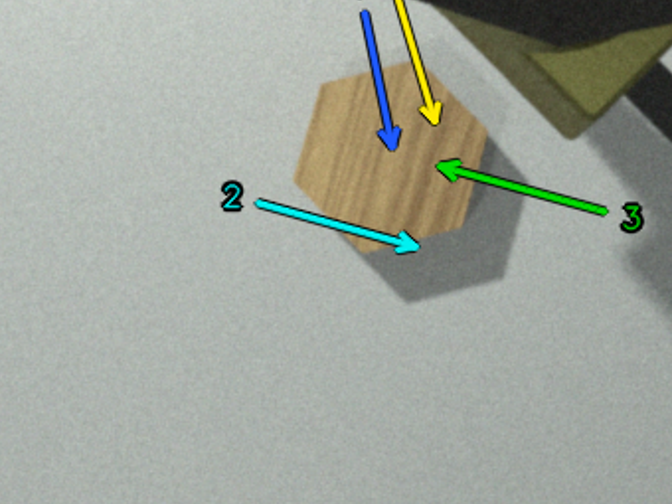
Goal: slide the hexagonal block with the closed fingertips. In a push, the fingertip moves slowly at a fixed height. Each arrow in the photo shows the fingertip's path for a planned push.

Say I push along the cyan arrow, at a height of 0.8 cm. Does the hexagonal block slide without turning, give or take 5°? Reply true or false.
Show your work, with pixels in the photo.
The push goes from [258, 203] to [415, 246].
In the photo, it goes mostly right.
The center of mass is at [393, 157].
The push's line passes below the center of mass.
Pushing right, below the center of mass, turns it counterclockwise.
Answer: false
